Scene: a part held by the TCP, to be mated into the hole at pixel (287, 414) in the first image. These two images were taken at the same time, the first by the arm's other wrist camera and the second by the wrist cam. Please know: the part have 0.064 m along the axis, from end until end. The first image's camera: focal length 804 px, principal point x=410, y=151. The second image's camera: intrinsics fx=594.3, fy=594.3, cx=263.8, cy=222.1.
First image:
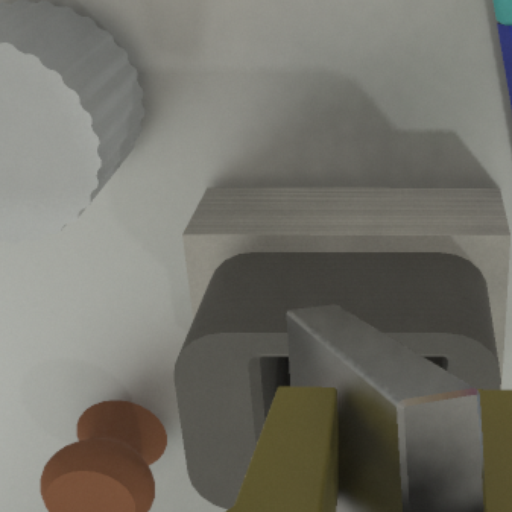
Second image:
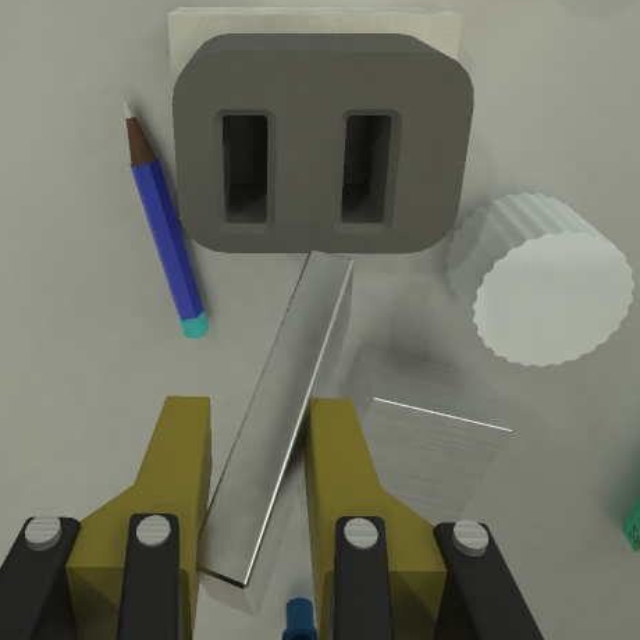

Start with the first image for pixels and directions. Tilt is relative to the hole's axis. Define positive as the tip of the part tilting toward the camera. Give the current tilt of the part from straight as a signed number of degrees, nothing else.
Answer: -29

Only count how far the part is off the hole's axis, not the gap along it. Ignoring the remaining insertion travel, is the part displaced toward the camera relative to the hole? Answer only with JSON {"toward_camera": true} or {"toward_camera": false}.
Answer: {"toward_camera": true}

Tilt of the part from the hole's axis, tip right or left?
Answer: Left

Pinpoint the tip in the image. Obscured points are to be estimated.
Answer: x=316, y=379

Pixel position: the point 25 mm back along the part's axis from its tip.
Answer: x=352, y=417

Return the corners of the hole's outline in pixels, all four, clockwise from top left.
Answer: x=257, y=362, x=308, y=362, x=314, y=463, x=266, y=462

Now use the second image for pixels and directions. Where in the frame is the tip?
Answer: x=331, y=288

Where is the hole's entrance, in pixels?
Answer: x=366, y=174

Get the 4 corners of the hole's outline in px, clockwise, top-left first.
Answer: x=347, y=117, x=394, y=117, x=384, y=227, x=341, y=226

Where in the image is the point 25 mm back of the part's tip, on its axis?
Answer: x=297, y=385

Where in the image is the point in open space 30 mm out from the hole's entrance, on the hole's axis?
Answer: x=390, y=227

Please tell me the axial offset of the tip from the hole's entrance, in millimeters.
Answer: 15.5

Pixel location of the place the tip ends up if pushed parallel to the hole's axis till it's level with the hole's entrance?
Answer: x=325, y=257

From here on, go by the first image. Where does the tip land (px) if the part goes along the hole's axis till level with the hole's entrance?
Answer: x=324, y=328

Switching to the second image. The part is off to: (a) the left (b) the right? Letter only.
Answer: a
